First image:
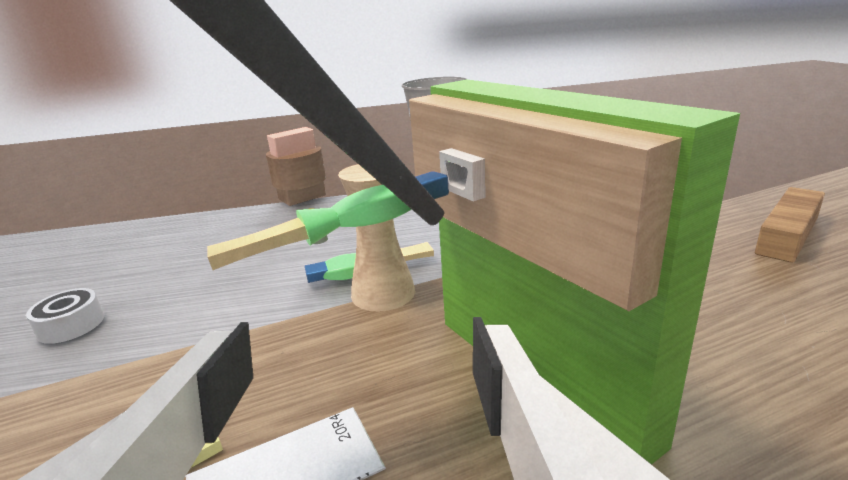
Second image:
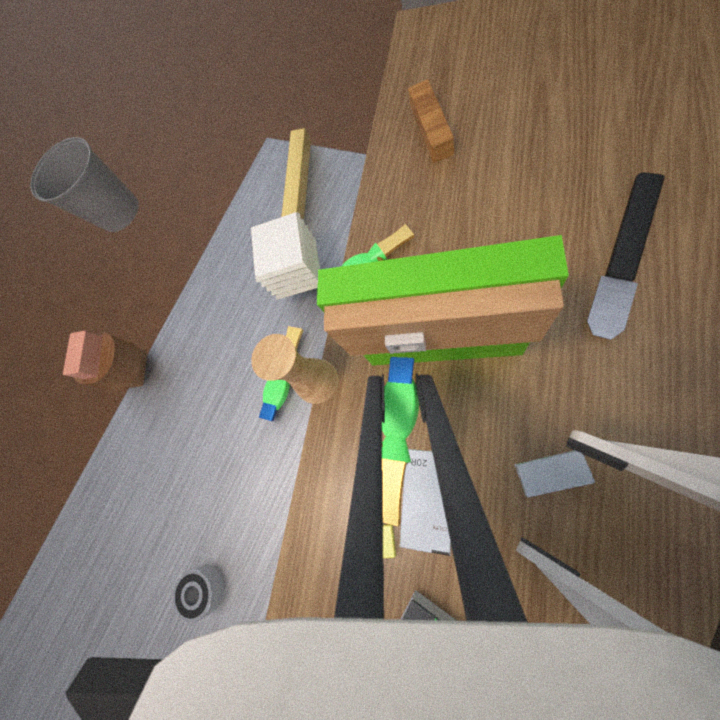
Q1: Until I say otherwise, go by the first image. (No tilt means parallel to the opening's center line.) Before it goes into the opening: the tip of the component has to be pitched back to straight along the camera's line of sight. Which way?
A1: Away from the lens

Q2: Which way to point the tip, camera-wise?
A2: Away from the camera.

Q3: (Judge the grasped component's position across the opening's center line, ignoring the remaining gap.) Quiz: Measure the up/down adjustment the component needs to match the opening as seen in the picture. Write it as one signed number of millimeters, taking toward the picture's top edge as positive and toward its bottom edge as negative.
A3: +1.0 mm

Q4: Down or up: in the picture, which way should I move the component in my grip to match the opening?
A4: up

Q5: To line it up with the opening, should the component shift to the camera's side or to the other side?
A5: the camera's side

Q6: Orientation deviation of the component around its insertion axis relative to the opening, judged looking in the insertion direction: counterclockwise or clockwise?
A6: counterclockwise

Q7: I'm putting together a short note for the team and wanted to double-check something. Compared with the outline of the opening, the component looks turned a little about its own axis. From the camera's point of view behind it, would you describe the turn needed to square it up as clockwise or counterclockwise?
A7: Clockwise
